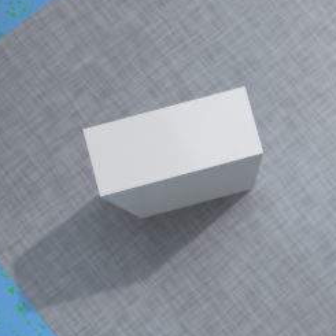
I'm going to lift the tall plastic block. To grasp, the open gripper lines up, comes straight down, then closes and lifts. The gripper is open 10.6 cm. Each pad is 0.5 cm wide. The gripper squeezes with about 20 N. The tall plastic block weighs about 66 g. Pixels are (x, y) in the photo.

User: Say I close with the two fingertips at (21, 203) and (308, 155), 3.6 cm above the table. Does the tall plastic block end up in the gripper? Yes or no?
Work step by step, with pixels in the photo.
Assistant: Way in: clear.
The fingers overlap it by 3.2 cm from their tips.
Width at the pads: 5.0 cm
Once gripped, the pads press on it head-on.
Weight: about 66 g
Center of mass: (184, 164), 0.5 cm horizontally from the middle of where it's gripped
The pads can hold that.
Answer: Yes
